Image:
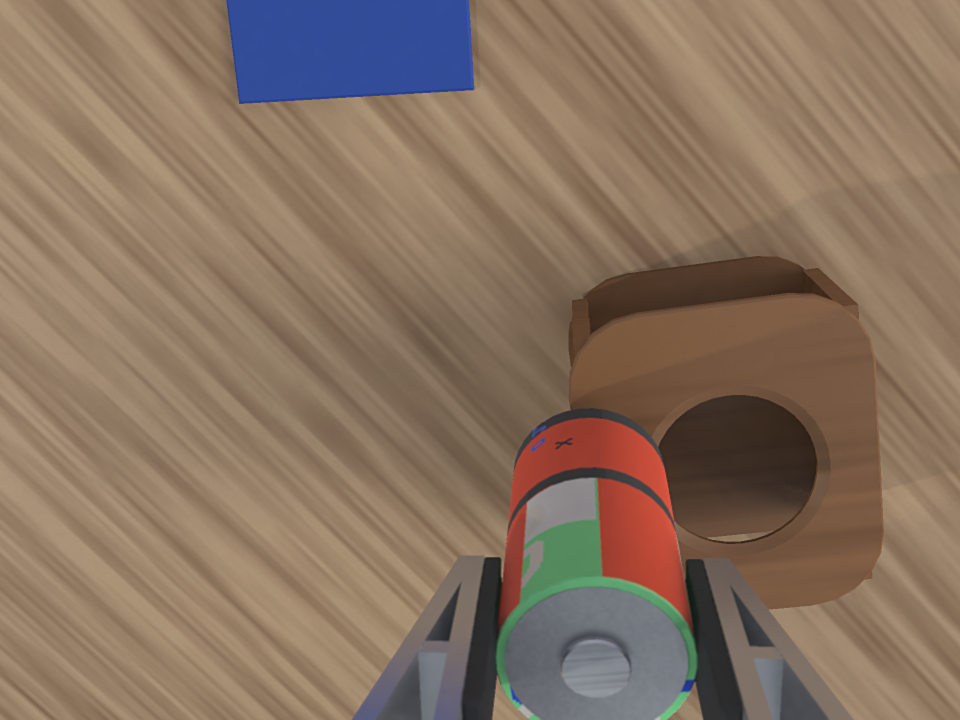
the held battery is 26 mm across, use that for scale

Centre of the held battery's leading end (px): (588, 475)
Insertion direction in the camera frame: [0.08, -0.30, 0.95]
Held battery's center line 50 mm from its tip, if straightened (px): (597, 634)
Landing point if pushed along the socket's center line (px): (588, 466)
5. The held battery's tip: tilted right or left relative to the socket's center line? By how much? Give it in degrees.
Right, 1 degree
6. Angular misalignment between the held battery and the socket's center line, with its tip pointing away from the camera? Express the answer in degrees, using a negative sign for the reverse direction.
-5
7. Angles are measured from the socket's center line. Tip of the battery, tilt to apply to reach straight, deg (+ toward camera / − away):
-5°
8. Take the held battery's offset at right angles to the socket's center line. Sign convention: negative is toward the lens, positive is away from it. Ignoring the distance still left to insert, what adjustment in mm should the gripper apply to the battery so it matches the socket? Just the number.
7
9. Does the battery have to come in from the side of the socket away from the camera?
No
